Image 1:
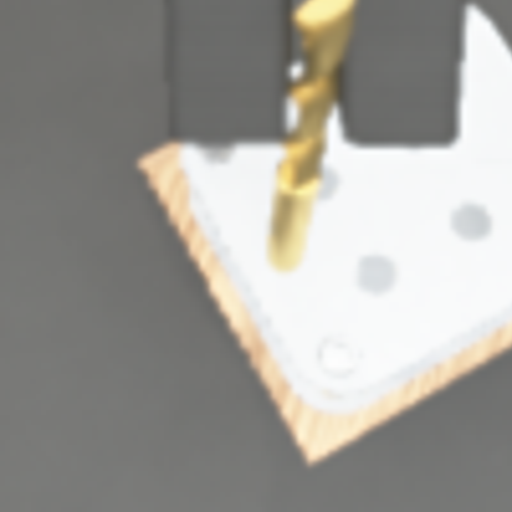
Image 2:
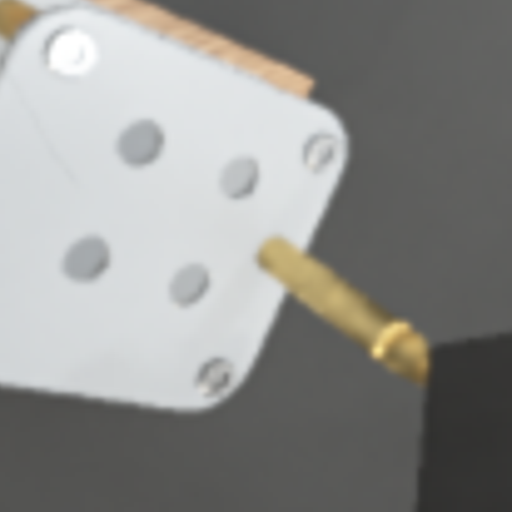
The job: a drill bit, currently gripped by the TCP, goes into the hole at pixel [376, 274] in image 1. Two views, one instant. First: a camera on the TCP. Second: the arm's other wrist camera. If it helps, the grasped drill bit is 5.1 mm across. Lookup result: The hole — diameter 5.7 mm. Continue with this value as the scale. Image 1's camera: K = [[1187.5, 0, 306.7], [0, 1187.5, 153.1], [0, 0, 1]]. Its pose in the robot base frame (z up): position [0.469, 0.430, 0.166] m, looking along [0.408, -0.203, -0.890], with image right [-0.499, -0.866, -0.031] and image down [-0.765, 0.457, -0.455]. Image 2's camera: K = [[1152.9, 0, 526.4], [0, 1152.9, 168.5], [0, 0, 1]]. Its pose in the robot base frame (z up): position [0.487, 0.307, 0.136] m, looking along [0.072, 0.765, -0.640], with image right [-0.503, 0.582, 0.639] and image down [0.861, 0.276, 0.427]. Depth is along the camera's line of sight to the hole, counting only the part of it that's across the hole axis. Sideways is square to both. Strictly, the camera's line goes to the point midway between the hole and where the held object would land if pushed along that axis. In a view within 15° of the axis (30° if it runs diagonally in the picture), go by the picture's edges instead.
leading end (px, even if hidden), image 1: (284, 256)
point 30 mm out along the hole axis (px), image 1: (399, 201)
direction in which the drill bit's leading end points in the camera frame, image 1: [-0.07, 0.40, 0.91]
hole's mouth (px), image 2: (240, 178)
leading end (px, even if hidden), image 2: (271, 252)
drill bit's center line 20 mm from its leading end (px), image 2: (354, 313)
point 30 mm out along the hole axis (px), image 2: (386, 266)
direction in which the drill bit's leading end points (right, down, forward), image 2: [-0.65, -0.32, 0.69]
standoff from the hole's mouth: 1 mm
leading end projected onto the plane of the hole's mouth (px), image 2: (269, 251)
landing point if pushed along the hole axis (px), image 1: (284, 257)

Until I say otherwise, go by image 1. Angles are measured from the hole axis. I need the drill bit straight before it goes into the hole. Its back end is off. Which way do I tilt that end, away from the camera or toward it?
Toward the camera.

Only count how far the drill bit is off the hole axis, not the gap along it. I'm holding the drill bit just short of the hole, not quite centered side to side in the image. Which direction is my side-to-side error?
Leftward.

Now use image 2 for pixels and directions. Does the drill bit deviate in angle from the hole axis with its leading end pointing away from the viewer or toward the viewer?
away

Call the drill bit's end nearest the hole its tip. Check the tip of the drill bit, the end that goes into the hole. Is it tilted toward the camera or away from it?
Away from it

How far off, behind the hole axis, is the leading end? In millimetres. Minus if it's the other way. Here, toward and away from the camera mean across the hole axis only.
11

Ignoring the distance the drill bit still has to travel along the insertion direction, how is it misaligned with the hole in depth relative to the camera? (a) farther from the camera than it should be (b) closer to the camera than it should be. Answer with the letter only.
a
